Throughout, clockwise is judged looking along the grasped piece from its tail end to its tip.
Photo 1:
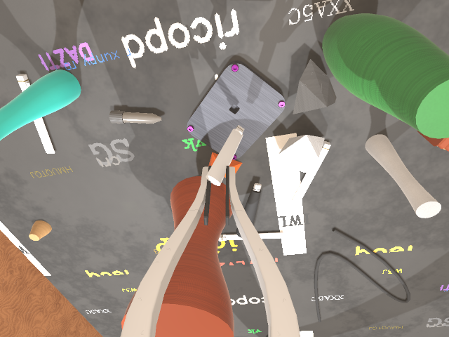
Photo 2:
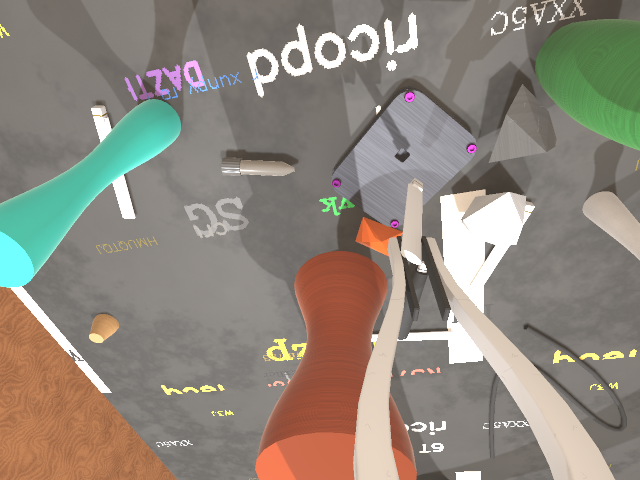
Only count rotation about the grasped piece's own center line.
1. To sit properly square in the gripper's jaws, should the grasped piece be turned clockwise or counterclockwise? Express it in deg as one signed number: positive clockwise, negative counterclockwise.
-32
